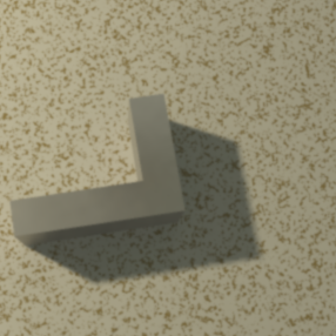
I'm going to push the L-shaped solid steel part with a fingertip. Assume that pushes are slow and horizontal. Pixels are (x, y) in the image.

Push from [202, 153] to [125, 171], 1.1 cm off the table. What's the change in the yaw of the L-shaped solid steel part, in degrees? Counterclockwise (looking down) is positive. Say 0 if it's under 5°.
8

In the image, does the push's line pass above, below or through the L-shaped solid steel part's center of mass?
Above it
